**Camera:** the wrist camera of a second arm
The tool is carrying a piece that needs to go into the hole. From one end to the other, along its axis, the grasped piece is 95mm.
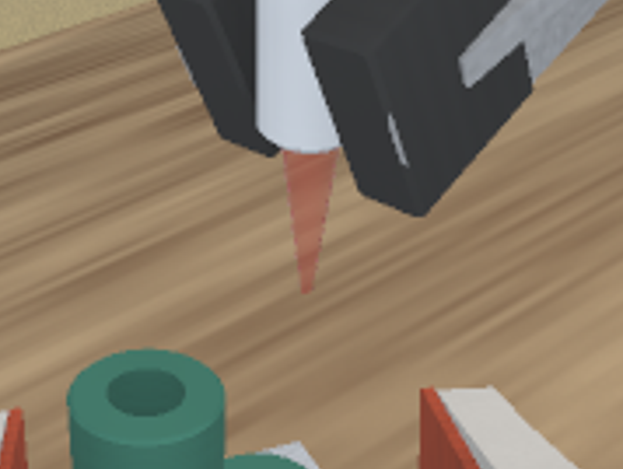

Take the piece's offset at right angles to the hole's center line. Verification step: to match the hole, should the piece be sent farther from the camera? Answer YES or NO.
NO
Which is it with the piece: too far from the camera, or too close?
Too far from the camera, 12.2 mm.
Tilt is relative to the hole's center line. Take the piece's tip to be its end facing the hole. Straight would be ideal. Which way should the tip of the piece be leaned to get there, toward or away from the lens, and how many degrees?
Toward the lens, 6°
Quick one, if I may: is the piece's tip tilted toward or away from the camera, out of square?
Away
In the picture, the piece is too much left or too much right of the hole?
Too much right
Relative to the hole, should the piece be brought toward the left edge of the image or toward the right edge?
It should be brought toward the left edge.
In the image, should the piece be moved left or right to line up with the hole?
Left
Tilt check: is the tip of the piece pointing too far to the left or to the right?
right
